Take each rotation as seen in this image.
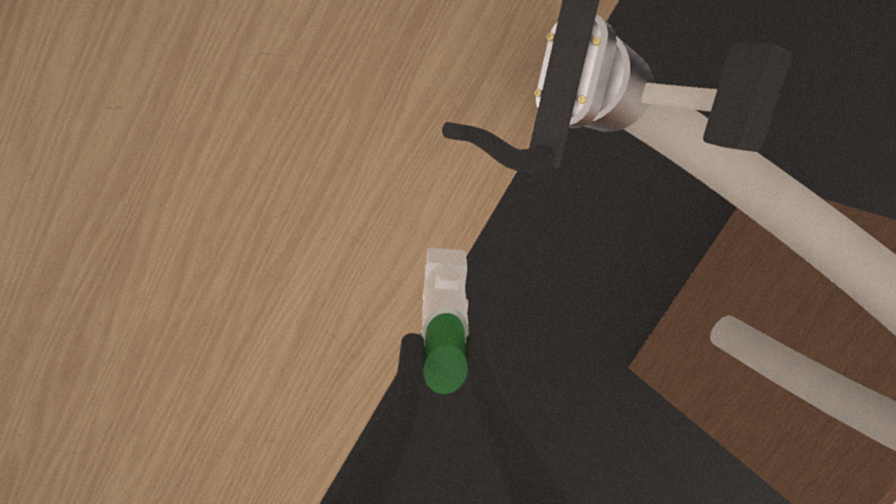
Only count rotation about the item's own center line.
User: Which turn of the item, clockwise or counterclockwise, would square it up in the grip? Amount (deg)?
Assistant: counterclockwise, 6.0°
